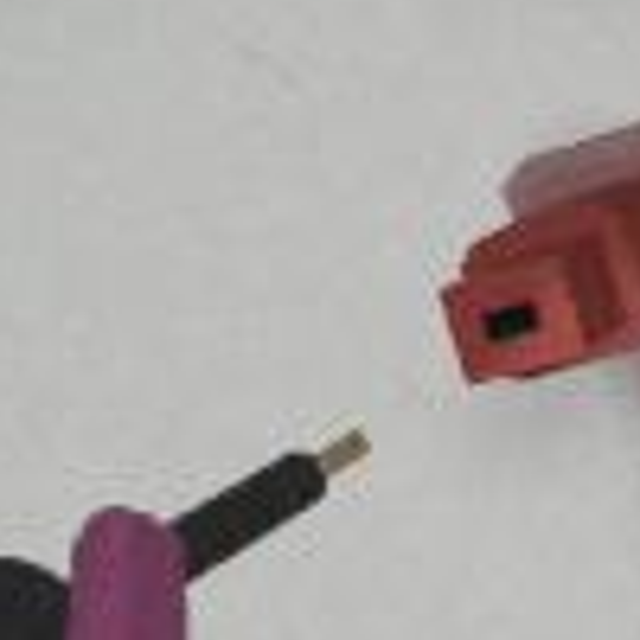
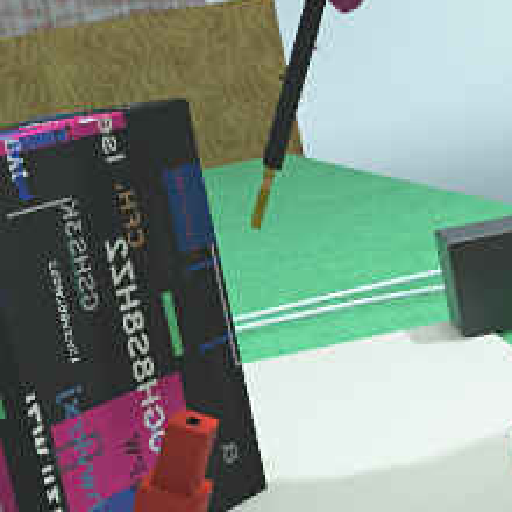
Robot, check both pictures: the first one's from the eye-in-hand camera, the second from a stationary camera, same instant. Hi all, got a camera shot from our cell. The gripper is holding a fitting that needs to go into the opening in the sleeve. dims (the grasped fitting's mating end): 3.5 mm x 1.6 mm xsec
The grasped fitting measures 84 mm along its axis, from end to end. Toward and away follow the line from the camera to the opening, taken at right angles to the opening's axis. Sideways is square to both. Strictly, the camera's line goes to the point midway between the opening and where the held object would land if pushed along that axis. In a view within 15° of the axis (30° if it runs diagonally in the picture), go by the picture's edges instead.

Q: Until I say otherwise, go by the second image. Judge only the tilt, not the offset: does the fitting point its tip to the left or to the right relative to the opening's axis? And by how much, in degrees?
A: 0 degrees
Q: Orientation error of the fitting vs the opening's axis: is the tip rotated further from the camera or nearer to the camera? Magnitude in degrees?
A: 0 degrees
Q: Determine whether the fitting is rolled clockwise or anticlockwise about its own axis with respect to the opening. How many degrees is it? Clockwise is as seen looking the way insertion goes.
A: Unclear from this view: somewhere between 7 degrees clockwise and 25 degrees anticlockwise. I'd look again from closer, or from another side.
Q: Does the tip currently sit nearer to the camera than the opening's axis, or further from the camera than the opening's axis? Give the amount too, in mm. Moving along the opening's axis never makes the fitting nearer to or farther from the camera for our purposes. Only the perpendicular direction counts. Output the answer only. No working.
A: nearer, 0.3 mm
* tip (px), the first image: [342, 452]
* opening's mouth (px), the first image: [511, 321]
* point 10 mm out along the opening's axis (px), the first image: [470, 345]
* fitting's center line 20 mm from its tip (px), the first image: [215, 530]
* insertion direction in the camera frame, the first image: [0.42, -0.02, 0.91]
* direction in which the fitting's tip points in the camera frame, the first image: [0.42, -0.02, 0.91]
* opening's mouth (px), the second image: [193, 421]
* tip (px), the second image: [255, 226]
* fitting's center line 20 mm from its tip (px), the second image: [284, 116]
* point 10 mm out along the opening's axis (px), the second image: [207, 369]
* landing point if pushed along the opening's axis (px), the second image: [202, 423]
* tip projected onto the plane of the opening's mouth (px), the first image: [518, 343]
